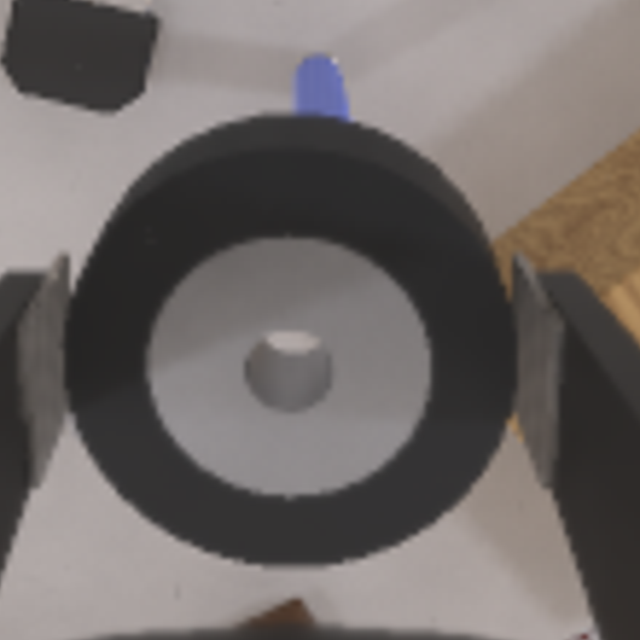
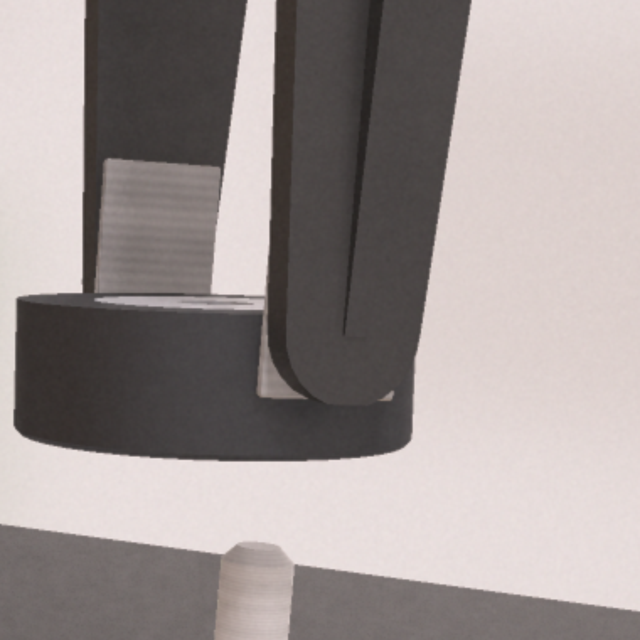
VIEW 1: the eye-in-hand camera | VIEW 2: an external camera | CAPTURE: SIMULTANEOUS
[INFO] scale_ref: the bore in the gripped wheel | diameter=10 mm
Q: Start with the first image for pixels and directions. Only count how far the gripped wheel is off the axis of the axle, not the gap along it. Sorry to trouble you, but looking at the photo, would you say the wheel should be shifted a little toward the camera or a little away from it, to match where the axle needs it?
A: toward
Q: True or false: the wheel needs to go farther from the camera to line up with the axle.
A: False
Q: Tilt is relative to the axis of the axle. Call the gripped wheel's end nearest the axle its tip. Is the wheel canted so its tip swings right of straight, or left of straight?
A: Right
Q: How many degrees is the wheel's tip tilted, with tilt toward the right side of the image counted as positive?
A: 2°
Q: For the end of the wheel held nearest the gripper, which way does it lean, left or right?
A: left
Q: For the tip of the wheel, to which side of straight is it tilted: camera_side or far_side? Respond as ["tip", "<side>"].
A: ["tip", "camera_side"]
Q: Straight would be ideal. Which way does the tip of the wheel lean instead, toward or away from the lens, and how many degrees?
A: Toward the lens, 2°
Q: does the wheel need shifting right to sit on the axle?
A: yes
